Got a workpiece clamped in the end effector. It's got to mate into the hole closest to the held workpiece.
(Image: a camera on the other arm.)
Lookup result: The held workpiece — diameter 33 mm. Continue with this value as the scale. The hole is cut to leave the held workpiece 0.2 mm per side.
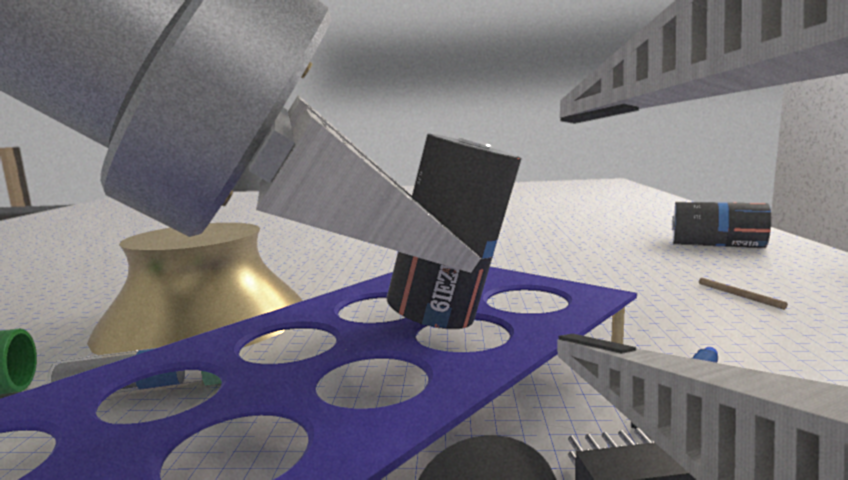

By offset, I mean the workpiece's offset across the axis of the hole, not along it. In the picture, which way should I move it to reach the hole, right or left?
right

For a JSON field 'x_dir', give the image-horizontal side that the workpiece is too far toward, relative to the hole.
left

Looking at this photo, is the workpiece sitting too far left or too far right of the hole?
It's sitting too far left.

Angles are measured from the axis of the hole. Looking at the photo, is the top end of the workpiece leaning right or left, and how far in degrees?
Right, 16.5°

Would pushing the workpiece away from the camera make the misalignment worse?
Yes

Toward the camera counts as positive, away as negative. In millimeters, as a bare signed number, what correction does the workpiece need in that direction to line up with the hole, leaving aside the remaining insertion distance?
4.8

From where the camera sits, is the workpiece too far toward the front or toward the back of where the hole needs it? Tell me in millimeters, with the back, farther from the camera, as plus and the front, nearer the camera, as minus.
+4.8 mm
